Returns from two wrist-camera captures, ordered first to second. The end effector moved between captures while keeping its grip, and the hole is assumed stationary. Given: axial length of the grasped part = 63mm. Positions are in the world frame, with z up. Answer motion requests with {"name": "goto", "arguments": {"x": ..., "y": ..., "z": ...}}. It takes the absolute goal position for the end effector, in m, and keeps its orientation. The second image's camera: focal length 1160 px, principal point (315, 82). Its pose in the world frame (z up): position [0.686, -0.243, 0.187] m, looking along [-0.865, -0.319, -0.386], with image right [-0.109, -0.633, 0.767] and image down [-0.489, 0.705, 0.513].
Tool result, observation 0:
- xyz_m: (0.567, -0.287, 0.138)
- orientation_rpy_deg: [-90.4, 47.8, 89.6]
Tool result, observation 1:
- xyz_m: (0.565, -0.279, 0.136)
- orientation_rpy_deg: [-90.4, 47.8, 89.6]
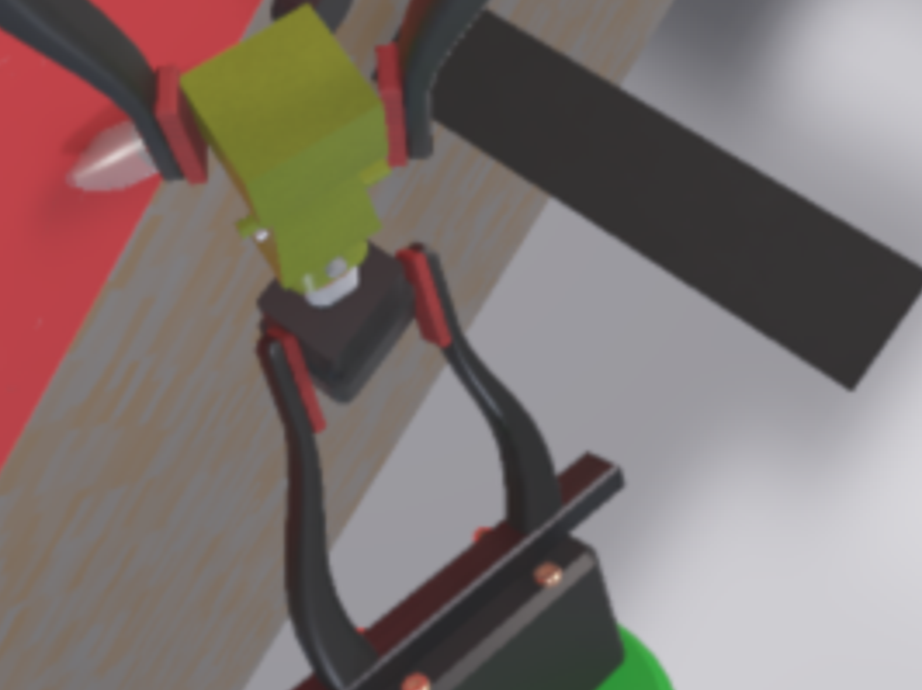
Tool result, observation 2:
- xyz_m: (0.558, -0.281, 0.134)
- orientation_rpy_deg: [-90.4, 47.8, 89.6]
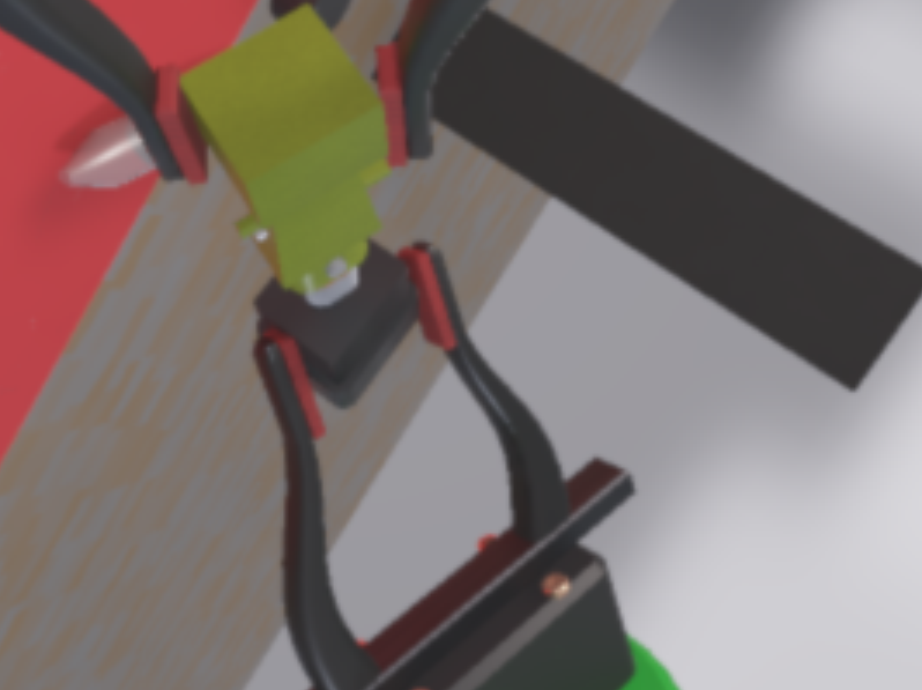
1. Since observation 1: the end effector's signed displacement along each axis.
(-0.007, -0.002, -0.002)

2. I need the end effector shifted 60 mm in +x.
{"name": "goto", "arguments": {"x": 0.618, "y": -0.281, "z": 0.134}}

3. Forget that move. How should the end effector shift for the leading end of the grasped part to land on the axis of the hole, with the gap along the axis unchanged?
{"name": "goto", "arguments": {"x": 0.558, "y": -0.282, "z": 0.132}}
